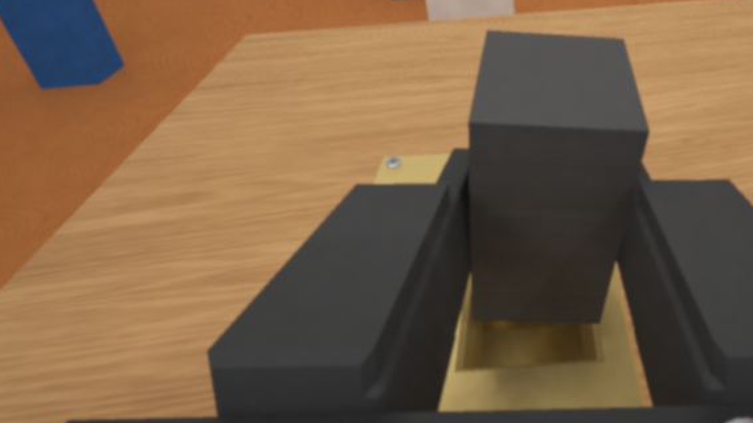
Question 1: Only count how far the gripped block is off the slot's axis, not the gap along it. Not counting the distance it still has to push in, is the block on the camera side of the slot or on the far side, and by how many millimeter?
On the far side, 3 mm.
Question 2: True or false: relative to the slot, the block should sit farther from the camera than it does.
False
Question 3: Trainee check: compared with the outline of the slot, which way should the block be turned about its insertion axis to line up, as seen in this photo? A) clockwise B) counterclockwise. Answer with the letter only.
B
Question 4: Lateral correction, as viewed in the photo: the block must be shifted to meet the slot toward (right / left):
Left
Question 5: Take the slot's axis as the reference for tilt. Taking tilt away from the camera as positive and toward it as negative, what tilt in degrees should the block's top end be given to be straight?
+6°
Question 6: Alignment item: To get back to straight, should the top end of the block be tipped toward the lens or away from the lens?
The top end should be tipped 6° away from the lens.
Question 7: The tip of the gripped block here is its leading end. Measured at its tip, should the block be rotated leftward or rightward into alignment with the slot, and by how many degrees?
Rightward, 5°
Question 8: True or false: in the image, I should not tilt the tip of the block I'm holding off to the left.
True
